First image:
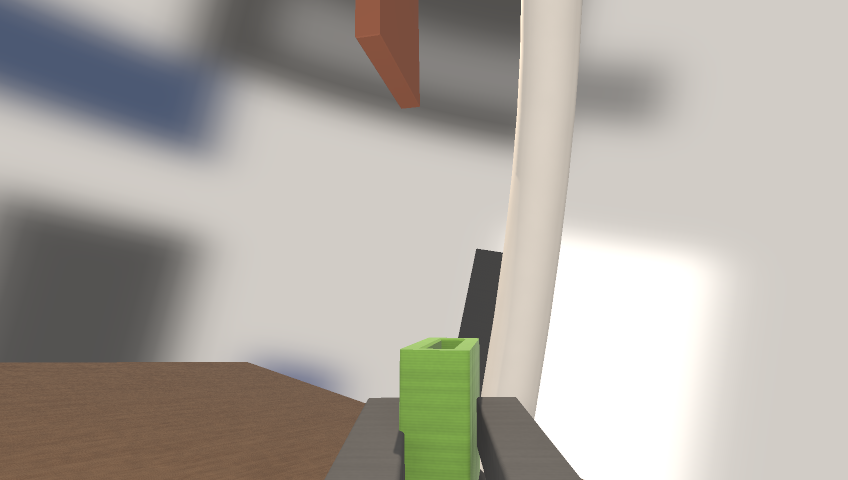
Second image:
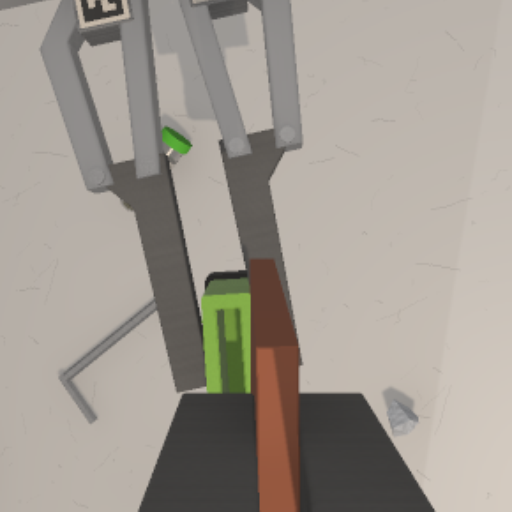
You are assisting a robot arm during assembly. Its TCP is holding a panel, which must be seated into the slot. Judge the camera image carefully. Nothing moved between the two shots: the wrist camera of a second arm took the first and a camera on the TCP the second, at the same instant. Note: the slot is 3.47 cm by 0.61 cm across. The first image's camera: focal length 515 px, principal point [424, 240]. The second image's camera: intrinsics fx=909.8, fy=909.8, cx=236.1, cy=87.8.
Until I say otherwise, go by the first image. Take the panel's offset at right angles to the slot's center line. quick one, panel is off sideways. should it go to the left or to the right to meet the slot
to the right
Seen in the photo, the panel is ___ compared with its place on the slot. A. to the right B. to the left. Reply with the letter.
B
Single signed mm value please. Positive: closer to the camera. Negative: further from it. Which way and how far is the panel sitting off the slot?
17.2
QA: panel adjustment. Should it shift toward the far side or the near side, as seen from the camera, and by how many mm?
Far side, 17.2 mm
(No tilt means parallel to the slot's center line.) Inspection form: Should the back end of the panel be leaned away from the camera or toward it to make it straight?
The back end should be leaned 2° toward the camera.
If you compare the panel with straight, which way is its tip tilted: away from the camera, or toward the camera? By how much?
Toward the camera, 2 degrees
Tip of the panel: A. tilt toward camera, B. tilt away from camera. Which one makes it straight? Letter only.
B
